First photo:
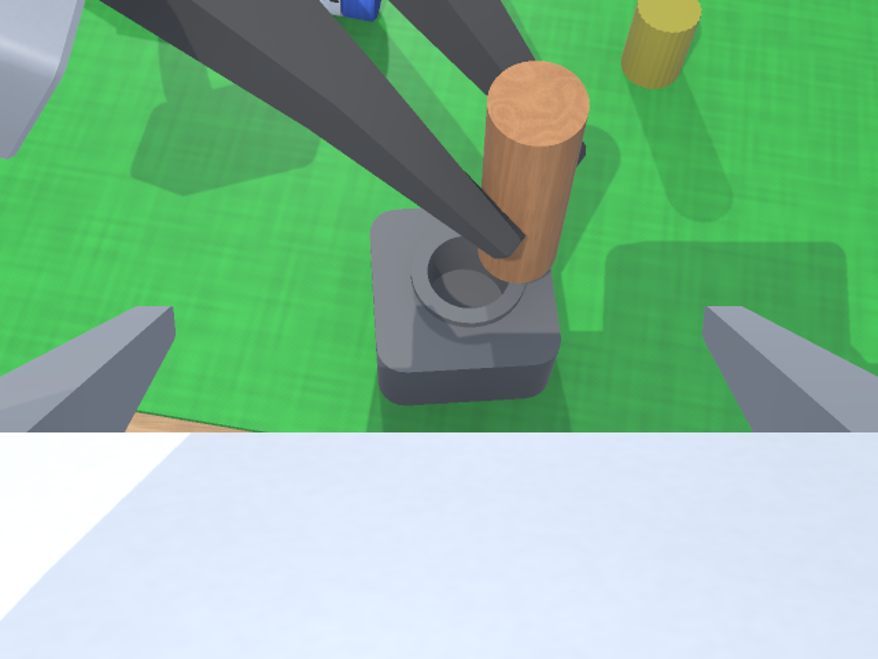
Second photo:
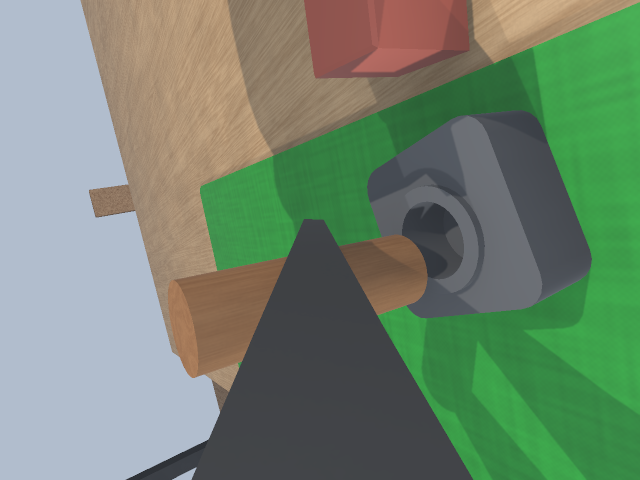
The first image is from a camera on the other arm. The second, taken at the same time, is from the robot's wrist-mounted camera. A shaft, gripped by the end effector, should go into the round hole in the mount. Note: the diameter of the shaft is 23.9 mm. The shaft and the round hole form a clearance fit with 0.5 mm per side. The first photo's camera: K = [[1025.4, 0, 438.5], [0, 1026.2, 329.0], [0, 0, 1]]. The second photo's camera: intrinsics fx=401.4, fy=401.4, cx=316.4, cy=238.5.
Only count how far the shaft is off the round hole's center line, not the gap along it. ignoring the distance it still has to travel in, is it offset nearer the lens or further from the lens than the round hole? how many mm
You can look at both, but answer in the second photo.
further from the lens, 15.1 mm

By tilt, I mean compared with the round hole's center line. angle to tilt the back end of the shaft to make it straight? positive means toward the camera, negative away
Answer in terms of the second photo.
-3°

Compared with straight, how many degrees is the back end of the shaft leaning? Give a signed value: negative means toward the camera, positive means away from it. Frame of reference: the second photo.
-3°
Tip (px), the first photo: [517, 247]
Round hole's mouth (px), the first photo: [468, 271]
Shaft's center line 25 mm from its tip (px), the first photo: [523, 205]
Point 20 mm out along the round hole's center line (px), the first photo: [473, 236]
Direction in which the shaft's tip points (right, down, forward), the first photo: [0.00, 0.38, 0.92]
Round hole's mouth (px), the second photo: [430, 240]
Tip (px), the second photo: [399, 269]
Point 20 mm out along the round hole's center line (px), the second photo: [382, 256]
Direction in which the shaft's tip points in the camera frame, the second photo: [0.83, -0.15, 0.54]
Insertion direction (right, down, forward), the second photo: [0.83, -0.22, 0.51]
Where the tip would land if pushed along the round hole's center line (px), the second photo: [405, 267]
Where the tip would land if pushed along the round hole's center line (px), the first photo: [516, 251]

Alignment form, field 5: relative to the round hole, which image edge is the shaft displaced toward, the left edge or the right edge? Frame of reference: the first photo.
Right edge

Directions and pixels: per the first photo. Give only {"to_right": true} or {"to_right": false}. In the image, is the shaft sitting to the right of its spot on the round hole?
{"to_right": true}
